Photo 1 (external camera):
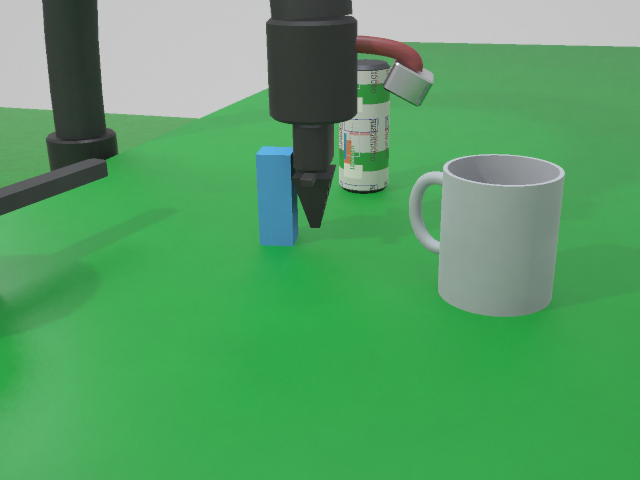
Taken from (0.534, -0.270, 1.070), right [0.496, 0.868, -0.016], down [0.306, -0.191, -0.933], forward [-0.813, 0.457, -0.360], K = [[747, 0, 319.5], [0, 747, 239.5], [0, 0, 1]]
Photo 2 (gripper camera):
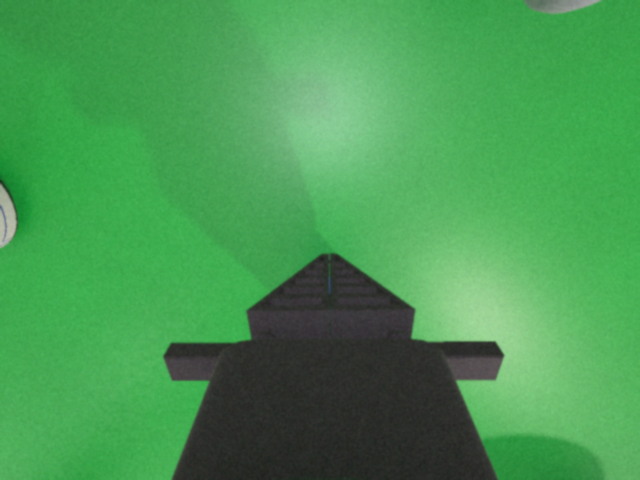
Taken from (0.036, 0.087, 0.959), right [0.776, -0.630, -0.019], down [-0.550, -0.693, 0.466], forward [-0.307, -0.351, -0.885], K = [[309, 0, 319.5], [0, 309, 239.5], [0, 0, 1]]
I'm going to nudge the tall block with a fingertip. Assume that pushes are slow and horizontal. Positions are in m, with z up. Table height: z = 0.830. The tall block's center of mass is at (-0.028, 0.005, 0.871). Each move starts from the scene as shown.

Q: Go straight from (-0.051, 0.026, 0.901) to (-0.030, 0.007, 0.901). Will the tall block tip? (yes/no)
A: yes

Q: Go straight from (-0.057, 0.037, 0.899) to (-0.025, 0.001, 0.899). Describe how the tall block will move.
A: It starts to tip over.
